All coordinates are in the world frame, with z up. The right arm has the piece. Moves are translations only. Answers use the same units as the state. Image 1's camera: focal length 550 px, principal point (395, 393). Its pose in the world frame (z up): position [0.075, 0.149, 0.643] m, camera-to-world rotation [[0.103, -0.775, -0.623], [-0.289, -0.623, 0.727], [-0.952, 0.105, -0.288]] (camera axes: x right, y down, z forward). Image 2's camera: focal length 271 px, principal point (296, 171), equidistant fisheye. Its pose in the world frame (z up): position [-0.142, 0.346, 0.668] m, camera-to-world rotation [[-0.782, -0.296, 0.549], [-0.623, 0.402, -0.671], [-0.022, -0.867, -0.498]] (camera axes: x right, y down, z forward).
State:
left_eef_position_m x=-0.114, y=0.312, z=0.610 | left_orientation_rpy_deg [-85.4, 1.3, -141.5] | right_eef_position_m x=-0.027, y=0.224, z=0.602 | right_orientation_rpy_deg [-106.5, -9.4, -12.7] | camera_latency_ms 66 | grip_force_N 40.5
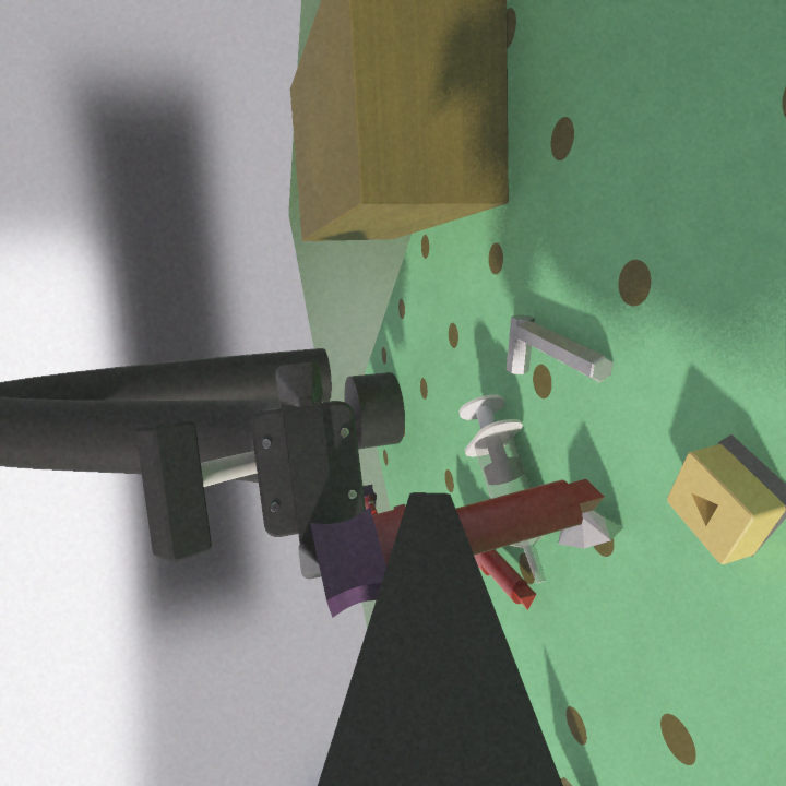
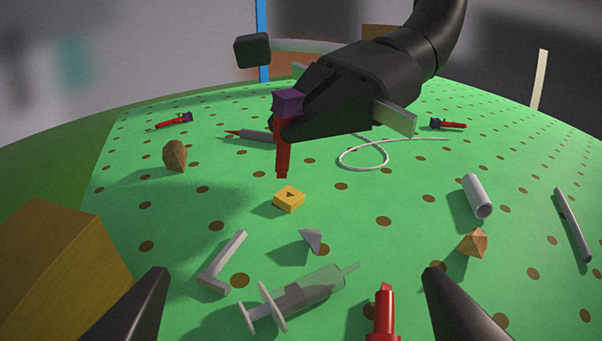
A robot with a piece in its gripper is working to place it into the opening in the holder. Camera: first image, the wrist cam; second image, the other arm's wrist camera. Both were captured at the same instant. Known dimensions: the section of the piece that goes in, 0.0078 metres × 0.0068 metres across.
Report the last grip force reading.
40.5 N

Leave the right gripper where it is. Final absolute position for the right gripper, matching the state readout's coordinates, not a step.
x=-0.027, y=0.224, z=0.602
